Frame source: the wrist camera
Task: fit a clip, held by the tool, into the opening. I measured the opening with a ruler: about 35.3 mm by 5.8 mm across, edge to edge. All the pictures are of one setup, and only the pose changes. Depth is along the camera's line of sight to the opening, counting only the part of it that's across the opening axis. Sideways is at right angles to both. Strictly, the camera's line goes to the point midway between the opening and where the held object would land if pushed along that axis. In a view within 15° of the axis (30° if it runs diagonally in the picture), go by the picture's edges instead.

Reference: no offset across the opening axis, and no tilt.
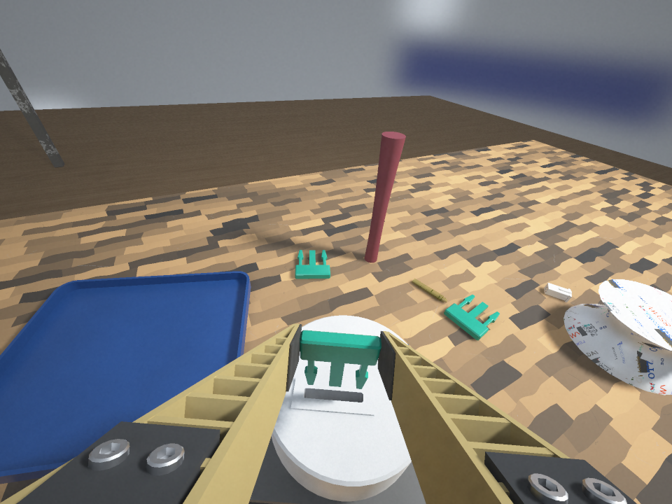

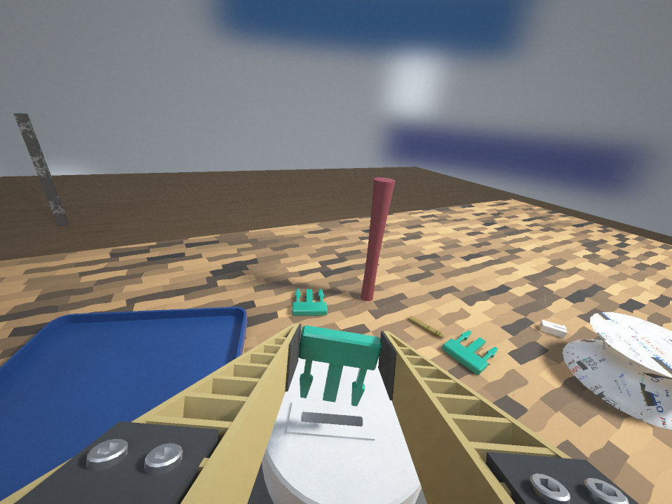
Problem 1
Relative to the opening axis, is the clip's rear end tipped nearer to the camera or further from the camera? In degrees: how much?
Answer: Further, 3°
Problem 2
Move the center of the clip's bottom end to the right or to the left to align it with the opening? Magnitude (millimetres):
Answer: Right, 2.5 mm
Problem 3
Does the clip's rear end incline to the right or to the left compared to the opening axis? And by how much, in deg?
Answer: Right, 4°
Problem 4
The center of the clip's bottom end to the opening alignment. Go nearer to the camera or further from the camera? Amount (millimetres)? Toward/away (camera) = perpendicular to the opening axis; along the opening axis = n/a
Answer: Further, 1.5 mm
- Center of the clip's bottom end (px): (329, 398)
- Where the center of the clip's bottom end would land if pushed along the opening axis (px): (327, 421)
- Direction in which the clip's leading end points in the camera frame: [-0.15, 0.90, 0.41]
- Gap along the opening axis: 19.2 mm

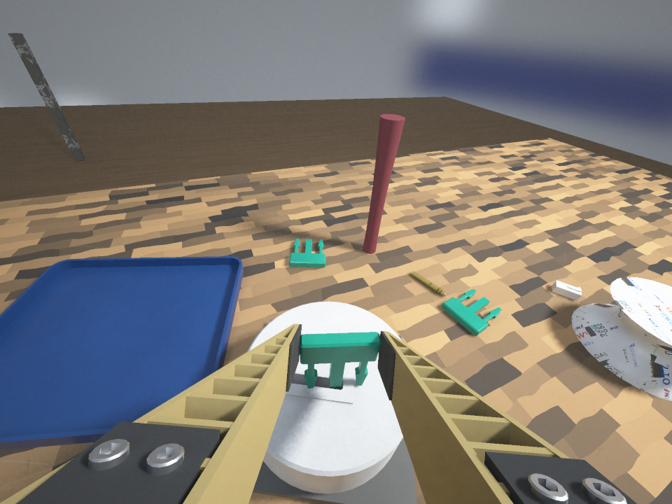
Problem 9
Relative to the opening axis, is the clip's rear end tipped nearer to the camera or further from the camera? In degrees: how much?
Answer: 0°
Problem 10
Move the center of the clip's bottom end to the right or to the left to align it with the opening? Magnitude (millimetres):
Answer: Left, 13.0 mm
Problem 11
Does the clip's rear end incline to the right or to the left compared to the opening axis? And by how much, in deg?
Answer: 0°
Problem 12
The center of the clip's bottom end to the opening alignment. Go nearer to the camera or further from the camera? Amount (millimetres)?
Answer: Further, 0.6 mm
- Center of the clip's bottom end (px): (335, 383)
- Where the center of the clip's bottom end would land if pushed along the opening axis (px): (335, 383)
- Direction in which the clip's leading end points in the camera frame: [-0.06, 0.78, 0.63]
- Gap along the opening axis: 0.1 mm

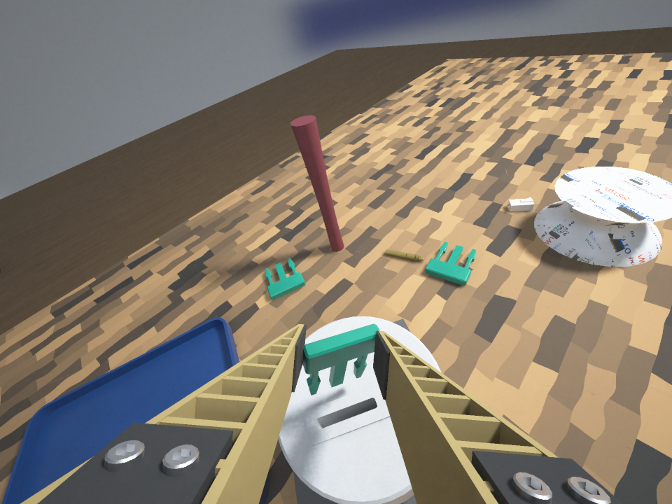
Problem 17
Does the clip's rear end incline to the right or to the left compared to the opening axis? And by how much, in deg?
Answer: Right, 17°
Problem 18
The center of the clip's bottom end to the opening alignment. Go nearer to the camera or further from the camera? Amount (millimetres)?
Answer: Nearer, 11.8 mm
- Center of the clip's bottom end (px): (335, 382)
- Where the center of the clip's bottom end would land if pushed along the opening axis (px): (340, 391)
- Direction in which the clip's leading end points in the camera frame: [-0.09, 0.76, 0.64]
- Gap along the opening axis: 14.7 mm

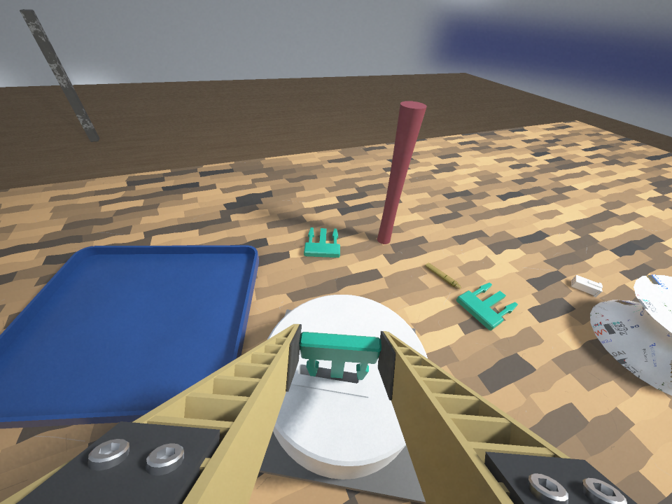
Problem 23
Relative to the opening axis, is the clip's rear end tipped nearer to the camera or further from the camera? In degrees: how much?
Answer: Nearer, 5°
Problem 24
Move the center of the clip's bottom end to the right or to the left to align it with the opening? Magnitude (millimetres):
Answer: Left, 4.7 mm
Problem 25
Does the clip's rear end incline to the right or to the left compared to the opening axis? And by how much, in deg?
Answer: 0°
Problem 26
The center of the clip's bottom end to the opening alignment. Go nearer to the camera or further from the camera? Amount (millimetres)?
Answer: Further, 0.3 mm
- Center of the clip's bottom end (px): (336, 374)
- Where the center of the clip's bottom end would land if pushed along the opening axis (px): (336, 375)
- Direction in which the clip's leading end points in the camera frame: [-0.04, 0.68, 0.73]
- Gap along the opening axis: 1.0 mm

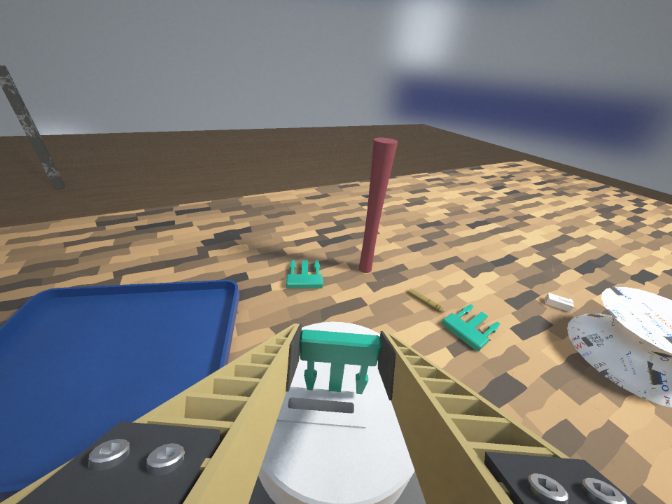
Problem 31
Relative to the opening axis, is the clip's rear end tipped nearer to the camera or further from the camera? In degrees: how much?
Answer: 0°
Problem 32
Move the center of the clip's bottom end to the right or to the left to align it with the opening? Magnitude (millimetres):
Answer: Left, 6.4 mm
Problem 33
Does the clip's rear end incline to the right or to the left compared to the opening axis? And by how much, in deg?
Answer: 0°
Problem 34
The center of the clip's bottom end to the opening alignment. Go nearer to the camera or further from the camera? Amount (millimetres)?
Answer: Nearer, 7.8 mm
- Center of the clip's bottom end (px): (334, 388)
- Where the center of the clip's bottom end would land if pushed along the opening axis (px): (334, 392)
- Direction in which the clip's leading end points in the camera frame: [-0.07, 0.82, 0.56]
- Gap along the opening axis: 4.2 mm

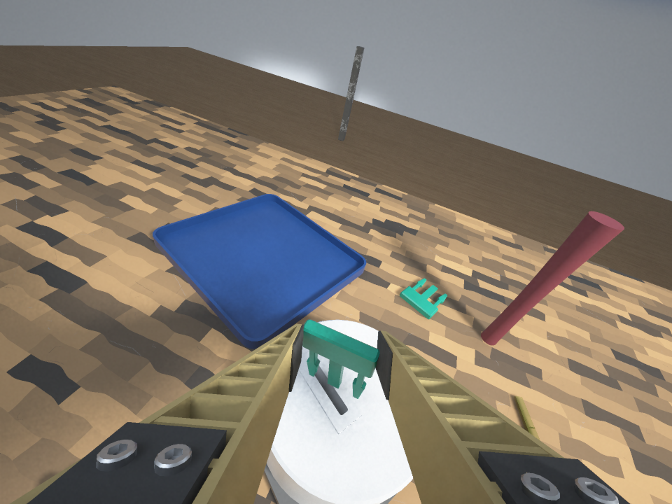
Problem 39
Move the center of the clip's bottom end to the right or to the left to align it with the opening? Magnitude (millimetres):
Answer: Left, 3.4 mm
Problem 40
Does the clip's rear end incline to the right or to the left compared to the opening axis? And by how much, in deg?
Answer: Left, 8°
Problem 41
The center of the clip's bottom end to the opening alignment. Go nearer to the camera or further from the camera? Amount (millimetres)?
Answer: Further, 2.2 mm
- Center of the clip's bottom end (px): (334, 383)
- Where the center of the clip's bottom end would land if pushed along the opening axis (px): (330, 391)
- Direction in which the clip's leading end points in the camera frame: [-0.06, 0.78, 0.63]
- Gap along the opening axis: 11.1 mm
